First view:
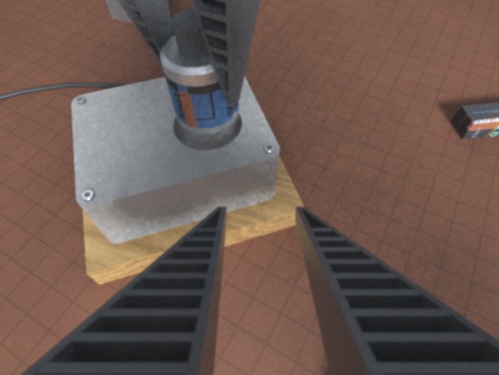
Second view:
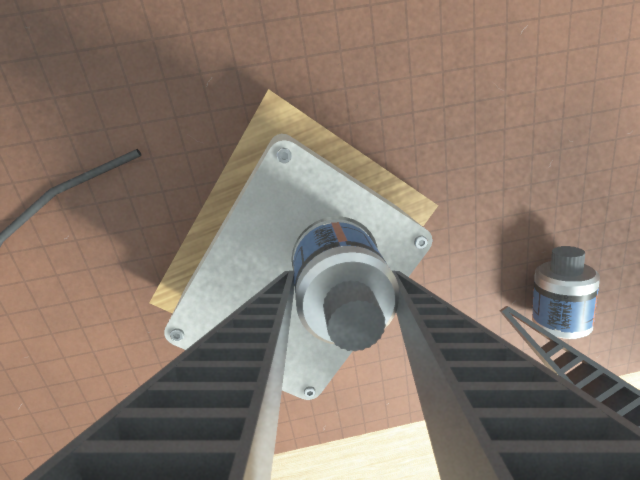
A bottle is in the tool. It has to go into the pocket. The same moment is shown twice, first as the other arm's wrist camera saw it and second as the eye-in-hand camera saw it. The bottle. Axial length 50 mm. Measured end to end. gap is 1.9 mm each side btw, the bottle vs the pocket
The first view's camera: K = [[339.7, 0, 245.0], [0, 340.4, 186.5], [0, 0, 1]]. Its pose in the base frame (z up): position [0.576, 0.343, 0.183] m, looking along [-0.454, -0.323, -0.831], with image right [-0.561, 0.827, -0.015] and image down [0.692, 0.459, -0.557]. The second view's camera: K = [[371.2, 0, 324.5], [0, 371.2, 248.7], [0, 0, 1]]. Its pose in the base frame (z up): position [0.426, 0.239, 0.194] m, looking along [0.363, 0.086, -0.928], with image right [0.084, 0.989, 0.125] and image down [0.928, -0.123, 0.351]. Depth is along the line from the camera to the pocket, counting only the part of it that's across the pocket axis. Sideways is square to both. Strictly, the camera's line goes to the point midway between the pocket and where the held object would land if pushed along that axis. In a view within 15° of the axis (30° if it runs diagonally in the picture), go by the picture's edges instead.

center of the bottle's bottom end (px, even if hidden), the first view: [208, 113]
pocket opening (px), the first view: [207, 123]
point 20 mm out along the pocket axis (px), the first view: [203, 93]
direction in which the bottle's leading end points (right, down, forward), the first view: [0.04, 0.57, 0.82]
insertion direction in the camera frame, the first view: [0.02, 0.56, 0.83]
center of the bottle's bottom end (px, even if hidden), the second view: [333, 257]
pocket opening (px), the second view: [335, 258]
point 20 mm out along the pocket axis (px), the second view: [343, 279]
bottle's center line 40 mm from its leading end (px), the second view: [350, 308]
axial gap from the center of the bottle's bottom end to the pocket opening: 4.3 mm
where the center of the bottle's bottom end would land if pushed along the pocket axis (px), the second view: [332, 253]
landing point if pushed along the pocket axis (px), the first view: [209, 119]
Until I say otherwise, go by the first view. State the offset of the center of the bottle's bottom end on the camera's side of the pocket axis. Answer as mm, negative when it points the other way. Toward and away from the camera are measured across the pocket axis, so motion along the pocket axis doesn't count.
-2.6
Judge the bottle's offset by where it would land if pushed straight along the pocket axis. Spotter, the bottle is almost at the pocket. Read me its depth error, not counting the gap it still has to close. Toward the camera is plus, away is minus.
-2.6 mm
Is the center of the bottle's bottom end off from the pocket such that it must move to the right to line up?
no
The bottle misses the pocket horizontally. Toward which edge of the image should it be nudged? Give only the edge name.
left
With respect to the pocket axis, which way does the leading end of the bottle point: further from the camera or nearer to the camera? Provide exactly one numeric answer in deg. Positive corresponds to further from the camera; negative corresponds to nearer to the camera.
-0.8
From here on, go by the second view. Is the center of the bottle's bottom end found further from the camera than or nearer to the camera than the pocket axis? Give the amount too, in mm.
nearer, 2.8 mm
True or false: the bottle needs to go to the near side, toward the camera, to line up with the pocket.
False
